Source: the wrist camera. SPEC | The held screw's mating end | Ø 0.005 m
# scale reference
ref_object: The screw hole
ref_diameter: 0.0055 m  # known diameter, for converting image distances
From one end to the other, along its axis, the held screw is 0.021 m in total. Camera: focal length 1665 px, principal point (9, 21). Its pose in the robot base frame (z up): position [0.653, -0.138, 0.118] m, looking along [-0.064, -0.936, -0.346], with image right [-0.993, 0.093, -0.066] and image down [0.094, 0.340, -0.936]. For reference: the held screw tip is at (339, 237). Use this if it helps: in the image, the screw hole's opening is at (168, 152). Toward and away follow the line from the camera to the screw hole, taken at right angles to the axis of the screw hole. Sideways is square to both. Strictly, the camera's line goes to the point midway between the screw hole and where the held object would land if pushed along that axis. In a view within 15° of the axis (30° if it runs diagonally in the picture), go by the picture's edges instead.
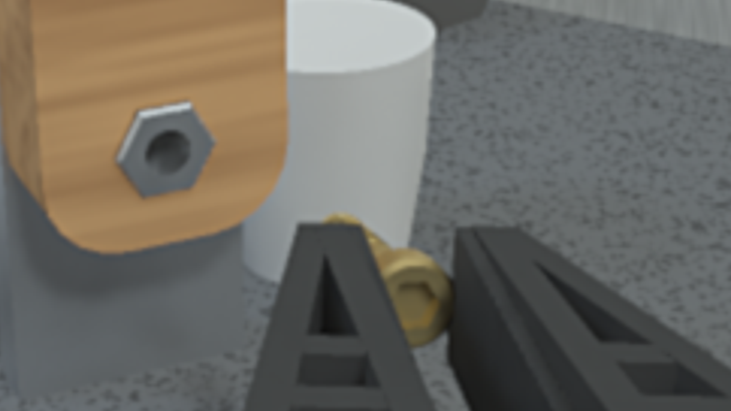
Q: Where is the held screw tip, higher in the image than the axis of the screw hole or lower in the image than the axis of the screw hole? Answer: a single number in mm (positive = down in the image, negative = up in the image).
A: -5.8
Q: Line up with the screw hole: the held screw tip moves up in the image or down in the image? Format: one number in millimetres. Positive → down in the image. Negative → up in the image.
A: +5.8
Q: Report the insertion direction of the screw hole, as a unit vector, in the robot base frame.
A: [0.21, -0.98, 0.00]
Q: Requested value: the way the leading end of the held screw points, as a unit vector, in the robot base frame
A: [0.02, -0.98, -0.20]
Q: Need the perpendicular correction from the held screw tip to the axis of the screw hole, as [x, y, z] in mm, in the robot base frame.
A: [3.8, 0.8, -4.3]
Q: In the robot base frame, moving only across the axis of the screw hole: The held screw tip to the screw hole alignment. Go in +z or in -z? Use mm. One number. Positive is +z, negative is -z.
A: -4.3
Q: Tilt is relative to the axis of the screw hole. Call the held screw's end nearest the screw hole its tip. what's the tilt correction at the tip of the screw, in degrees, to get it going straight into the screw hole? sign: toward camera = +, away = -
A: +16°
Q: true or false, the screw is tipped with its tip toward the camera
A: false
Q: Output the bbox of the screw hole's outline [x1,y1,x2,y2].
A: [145, 129, 190, 175]
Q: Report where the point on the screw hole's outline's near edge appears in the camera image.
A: (152, 138)
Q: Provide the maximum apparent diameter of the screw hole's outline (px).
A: 49 px
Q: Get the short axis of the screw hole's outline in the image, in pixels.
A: 42 px
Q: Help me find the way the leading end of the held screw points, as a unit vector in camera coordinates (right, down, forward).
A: [-0.10, -0.14, 0.98]
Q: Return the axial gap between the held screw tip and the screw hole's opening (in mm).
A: 32.8 mm
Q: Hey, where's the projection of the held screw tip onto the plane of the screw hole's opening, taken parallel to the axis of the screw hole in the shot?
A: (199, 110)
